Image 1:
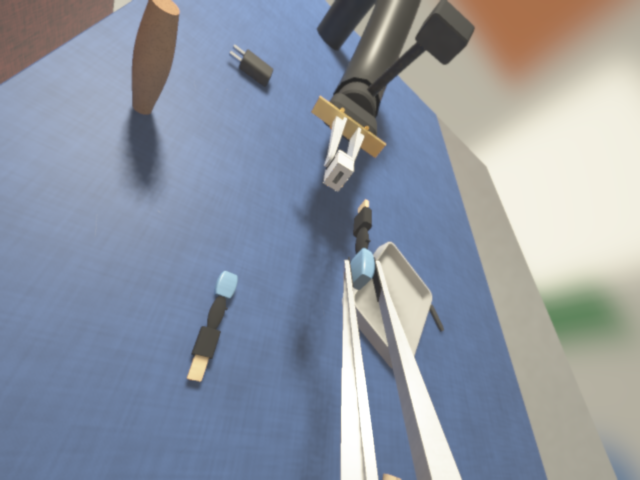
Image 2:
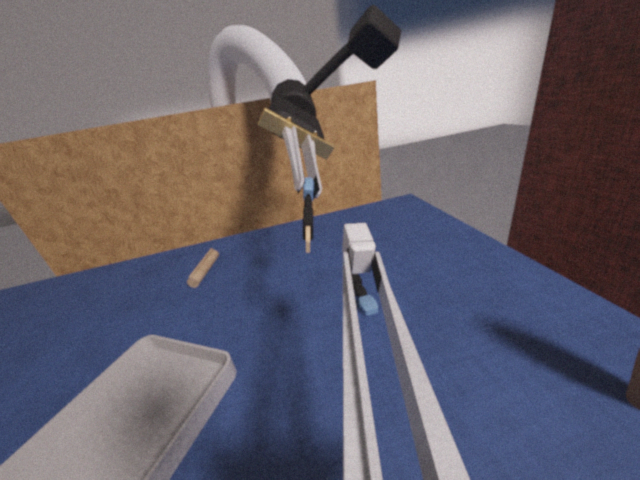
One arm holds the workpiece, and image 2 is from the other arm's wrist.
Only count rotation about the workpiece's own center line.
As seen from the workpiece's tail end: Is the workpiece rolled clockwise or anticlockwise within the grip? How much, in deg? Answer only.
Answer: 29° clockwise
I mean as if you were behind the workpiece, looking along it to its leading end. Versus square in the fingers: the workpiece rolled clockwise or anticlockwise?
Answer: Clockwise
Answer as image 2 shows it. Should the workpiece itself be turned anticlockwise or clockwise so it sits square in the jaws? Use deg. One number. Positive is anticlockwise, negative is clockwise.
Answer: -29
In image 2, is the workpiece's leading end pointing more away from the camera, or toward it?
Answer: Toward
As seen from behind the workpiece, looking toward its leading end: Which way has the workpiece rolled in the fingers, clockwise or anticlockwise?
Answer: Clockwise
